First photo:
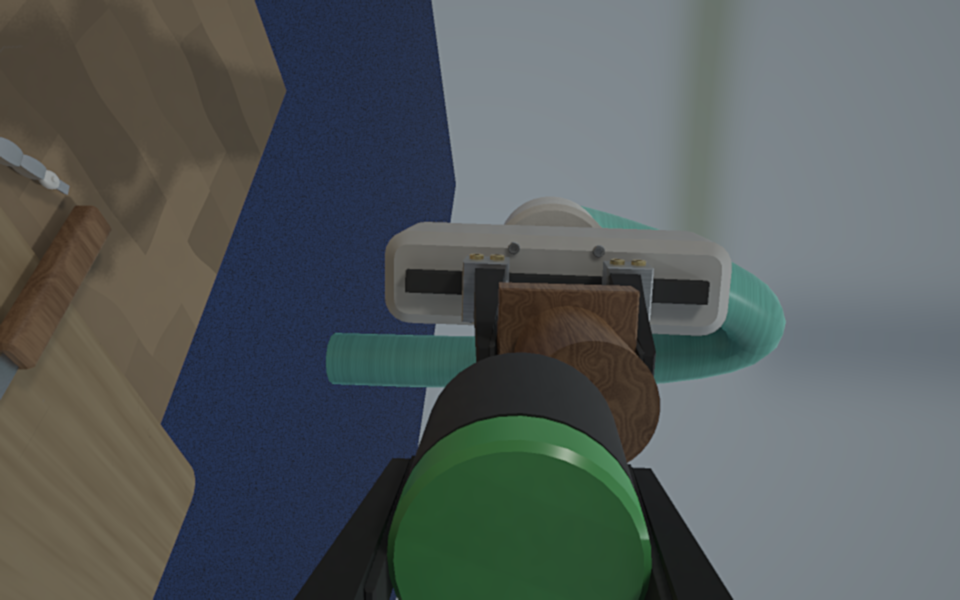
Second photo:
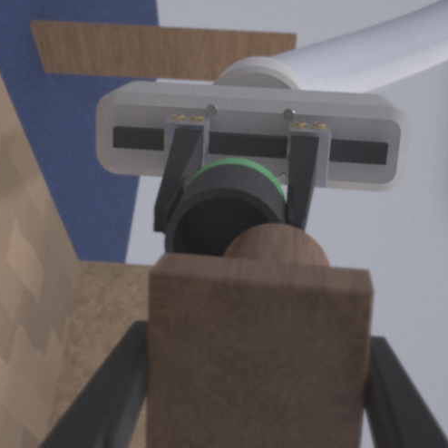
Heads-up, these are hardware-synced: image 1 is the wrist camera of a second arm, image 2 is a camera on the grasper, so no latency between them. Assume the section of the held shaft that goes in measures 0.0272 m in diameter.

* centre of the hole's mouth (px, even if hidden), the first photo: (520, 443)
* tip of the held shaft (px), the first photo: (591, 408)
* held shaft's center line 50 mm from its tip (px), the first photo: (563, 351)
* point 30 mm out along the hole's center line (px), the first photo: (522, 383)
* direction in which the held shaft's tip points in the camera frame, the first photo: [-0.01, 0.15, -0.99]
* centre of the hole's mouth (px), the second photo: (224, 247)
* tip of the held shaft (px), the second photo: (275, 277)
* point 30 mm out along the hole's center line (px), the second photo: (213, 295)
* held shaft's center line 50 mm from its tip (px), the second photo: (255, 376)
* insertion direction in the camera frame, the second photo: [0.10, -0.26, 0.96]
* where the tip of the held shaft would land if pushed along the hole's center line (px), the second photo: (275, 251)
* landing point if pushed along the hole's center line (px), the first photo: (600, 445)

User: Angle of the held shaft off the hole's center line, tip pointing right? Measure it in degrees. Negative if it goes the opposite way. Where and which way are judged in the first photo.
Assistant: 4

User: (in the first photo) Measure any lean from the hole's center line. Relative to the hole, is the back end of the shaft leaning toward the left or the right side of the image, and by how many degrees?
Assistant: Toward the left side, 4 degrees

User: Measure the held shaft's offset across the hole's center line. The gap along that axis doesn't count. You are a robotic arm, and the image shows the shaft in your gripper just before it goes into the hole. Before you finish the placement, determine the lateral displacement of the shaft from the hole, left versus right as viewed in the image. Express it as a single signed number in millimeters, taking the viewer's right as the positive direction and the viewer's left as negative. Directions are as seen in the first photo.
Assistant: +13.7 mm

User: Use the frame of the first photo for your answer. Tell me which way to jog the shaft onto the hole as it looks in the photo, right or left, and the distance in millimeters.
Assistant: Left, 13.7 millimeters

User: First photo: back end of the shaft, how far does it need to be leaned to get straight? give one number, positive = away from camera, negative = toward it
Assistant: -4°
